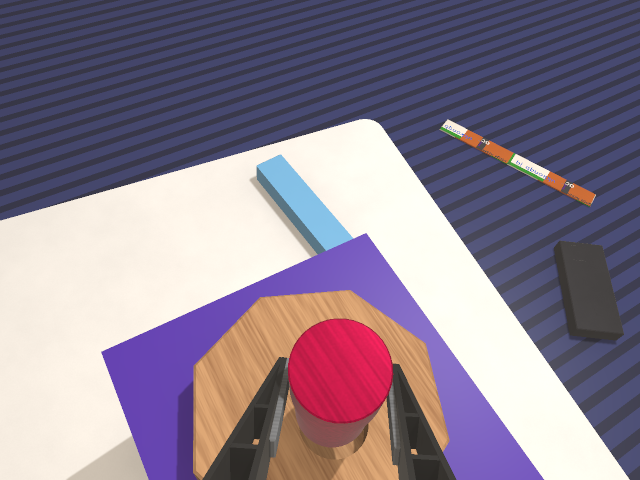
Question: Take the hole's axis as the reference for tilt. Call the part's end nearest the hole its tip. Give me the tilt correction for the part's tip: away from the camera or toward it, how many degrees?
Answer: Toward the camera, 6°
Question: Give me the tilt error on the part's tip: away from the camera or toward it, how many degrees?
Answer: Away from the camera, 6°
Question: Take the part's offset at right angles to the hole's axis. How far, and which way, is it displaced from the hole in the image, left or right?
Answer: 2.4 mm left
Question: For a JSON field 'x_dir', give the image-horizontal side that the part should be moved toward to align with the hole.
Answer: right
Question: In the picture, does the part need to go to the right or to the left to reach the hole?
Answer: It needs to go to the right.
